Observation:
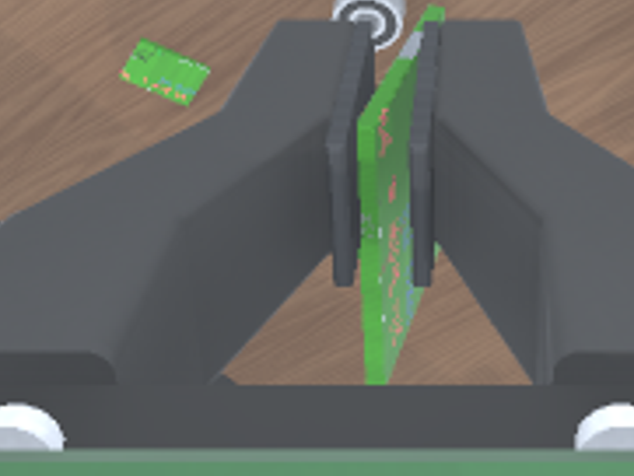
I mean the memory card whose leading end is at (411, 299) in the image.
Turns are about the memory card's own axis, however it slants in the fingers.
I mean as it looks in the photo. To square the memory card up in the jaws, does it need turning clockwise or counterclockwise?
Counterclockwise
